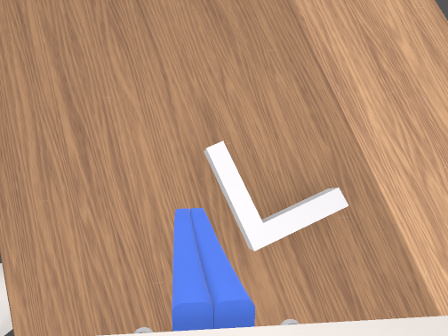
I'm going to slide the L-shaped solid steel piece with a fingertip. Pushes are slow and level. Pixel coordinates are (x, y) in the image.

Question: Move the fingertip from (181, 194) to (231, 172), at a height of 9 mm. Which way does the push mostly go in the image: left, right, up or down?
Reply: right

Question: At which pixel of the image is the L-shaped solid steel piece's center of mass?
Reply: (264, 202)

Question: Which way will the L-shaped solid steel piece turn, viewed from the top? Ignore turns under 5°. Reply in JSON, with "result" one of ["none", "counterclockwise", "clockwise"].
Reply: {"result": "clockwise"}
